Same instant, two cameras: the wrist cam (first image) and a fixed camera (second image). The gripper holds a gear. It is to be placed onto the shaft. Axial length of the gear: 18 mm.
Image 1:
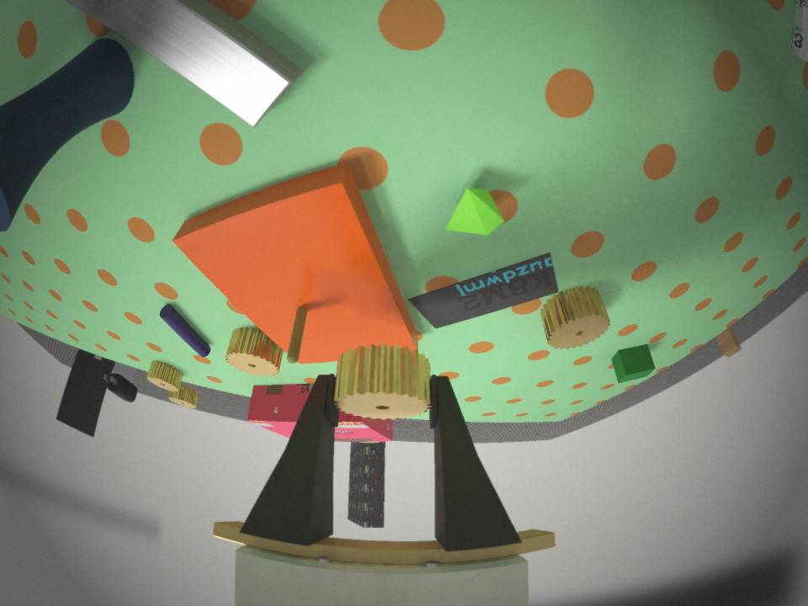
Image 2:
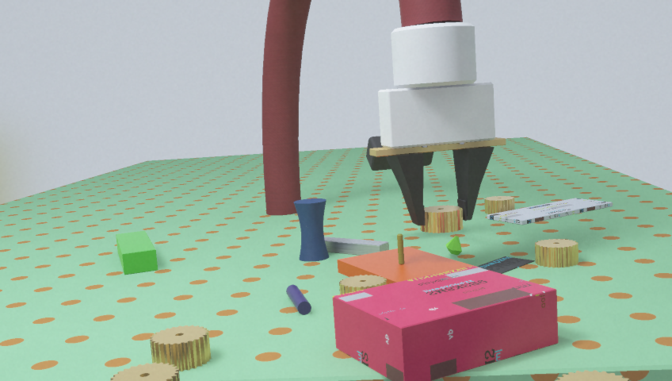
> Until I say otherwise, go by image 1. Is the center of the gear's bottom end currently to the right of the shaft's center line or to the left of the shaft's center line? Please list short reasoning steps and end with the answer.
Leading end at [383, 365], shaft at [292, 362]
Gap along the axis ≈ 0.2 mm
Pushed straight on, it lands at [383, 364]
Its miss has a component of 92.1 px to the right
Scale that way ≈ 2.4 px/mm
Offset = 92.1 / 2.4 = 38.4 mm
Answer: Right
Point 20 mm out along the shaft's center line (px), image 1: [284, 406]
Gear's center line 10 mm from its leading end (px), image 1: [383, 387]
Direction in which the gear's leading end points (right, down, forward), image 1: [0.00, -0.82, 0.58]
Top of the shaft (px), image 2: [399, 233]
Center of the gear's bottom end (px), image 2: [441, 228]
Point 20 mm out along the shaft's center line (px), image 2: [398, 211]
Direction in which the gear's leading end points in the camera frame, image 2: [0.07, 0.99, 0.13]
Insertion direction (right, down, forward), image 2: [0.07, 0.99, 0.13]
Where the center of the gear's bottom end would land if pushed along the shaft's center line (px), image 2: [441, 229]
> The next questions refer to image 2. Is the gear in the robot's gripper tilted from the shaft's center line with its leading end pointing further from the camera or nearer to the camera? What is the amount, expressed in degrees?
0°
